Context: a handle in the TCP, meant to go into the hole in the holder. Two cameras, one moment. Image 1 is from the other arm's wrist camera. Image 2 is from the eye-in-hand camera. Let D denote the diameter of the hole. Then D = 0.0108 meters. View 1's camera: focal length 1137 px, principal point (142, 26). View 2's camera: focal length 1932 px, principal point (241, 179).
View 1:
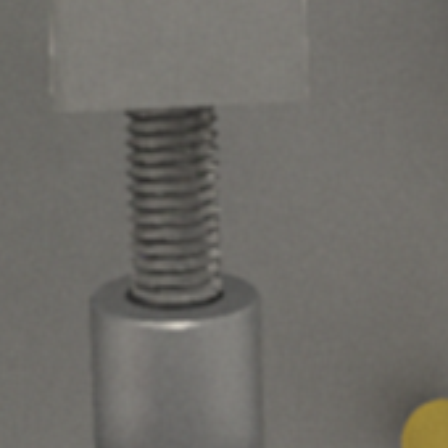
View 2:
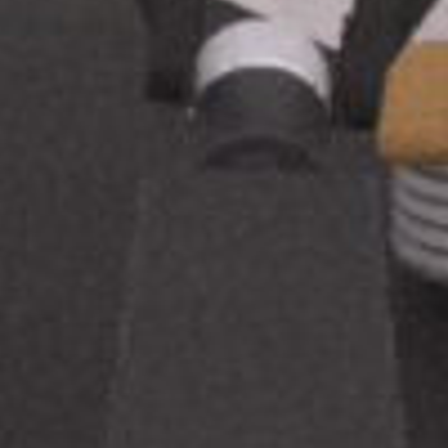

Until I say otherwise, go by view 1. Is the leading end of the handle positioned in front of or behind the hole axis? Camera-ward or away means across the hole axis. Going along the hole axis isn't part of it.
in front

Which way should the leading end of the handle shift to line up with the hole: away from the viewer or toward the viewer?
away
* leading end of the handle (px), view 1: (176, 289)
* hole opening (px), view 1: (174, 293)
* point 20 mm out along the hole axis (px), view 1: (168, 111)
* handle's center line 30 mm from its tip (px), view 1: (167, 8)
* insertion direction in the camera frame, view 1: [0.03, 1.00, 0.09]
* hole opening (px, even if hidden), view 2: (258, 205)
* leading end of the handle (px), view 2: (258, 193)
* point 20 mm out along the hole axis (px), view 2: (257, 282)
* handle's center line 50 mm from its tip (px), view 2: (255, 413)
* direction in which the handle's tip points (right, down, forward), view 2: [0.01, -0.40, 0.91]
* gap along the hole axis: 1.1 mm
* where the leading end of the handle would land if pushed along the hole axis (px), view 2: (258, 189)
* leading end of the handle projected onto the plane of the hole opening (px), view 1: (176, 300)
